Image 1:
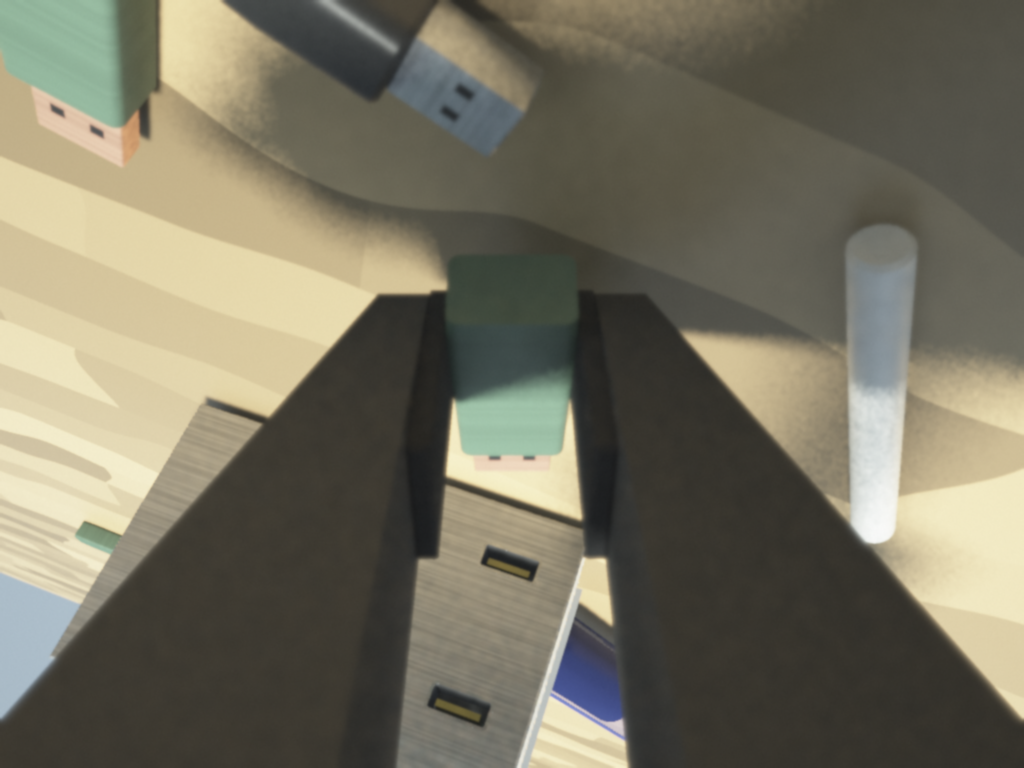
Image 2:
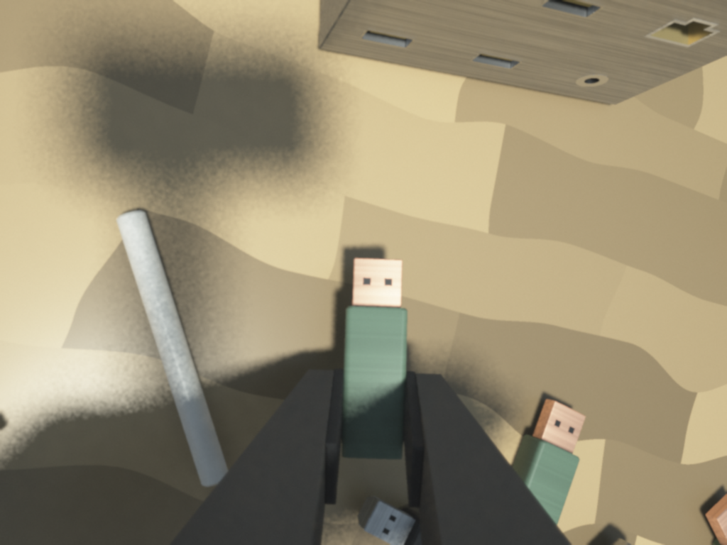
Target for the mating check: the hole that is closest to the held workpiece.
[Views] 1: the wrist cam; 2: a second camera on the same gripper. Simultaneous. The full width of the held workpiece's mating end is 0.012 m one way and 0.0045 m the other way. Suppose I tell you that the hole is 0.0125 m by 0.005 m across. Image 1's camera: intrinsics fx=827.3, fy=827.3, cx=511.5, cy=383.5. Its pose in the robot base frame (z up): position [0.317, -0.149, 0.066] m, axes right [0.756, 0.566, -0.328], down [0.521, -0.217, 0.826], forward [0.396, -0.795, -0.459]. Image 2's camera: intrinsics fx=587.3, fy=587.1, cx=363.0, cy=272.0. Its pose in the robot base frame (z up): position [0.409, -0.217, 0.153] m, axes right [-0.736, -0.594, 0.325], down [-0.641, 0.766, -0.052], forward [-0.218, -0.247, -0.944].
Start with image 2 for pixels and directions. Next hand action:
Turn the held workpiece 19° clockwise, as seen from its rear end. Then slide it straight in.
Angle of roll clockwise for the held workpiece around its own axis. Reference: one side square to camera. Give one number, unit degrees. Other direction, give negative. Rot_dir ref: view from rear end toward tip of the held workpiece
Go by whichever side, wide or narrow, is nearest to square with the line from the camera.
1
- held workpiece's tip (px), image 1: (511, 459)
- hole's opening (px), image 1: (509, 563)
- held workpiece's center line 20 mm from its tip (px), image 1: (511, 402)
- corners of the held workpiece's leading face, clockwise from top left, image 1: (475, 446), (548, 446), (549, 472), (474, 472)
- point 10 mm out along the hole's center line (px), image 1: (510, 549)
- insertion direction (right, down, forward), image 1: [-0.01, 0.48, 0.88]
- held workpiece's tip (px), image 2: (378, 259)
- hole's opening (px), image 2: (387, 39)
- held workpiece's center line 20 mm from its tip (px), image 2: (375, 339)
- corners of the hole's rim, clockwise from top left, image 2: (367, 30), (413, 39), (405, 47), (361, 38)
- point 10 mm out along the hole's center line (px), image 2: (385, 76)
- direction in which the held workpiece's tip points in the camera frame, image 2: [0.03, -1.00, 0.08]
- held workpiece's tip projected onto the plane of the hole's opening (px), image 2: (386, 39)
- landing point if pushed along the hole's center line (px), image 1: (510, 563)
